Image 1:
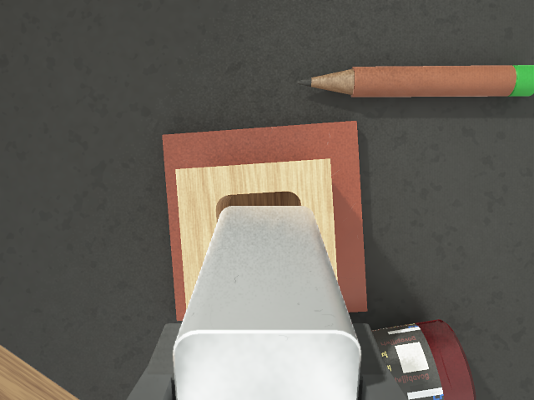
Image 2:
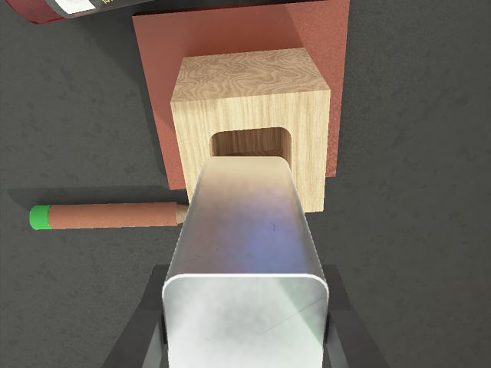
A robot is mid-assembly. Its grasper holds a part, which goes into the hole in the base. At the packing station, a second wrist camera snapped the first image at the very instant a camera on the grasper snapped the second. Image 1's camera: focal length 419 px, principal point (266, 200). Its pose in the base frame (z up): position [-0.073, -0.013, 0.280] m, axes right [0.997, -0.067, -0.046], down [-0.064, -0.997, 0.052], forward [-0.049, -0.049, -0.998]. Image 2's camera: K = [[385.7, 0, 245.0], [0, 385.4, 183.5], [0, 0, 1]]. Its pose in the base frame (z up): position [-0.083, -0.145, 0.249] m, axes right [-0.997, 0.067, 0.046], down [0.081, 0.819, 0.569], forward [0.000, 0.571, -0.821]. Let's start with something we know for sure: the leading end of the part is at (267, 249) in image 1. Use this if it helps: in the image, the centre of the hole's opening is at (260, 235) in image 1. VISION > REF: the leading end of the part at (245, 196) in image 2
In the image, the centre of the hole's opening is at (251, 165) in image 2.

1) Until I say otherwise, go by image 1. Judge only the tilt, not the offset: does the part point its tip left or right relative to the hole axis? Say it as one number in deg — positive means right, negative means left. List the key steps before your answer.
Tip at (267, 249)
50 mm back along its center line: (267, 316)
If it were straight, that would be at (259, 279)
The difference has a component of 7.7 px right
At about 3.42 px/mm, that's 7.7 / 3.42 = 2.3 mm
Its rear end leans asin(2.3 / 50) = 3° that way, so its tip points left
Answer: -3
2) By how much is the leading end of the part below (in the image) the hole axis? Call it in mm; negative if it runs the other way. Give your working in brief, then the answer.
Tip at (267, 249), hole at (260, 235)
Gap along the axis ≈ 29.5 mm
Pushed straight in, it lands at (269, 239)
Its miss has a component of 3.7 px down in the image
Scale that way ≈ 2.07 px/mm
Offset = 3.7 / 2.07 = 1.8 mm
Answer: +1.8
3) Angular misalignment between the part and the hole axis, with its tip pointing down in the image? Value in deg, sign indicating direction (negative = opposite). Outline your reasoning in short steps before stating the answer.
Tip at (267, 249)
50 mm back along its center line: (267, 316)
If it were straight, that would be at (259, 279)
The difference has a component of 37.7 px down in the image
At about 3.37 px/mm, that's 37.7 / 3.37 = 11.2 mm
Its rear end leans asin(11.2 / 50) = 13° that way, so its tip points up in the image
Answer: -13
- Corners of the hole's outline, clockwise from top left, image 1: (214, 195), (300, 190), (305, 275), (220, 280)
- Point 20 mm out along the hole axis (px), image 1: (257, 242)
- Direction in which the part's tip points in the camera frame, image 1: [0.00, -0.27, 0.96]
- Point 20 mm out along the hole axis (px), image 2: (254, 187)
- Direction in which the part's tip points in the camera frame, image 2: [0.00, -0.37, 0.93]
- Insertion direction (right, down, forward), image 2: [-0.05, -0.57, 0.82]
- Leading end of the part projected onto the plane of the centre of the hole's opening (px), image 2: (242, 162)
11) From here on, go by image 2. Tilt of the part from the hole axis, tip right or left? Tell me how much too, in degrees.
Right, 1°
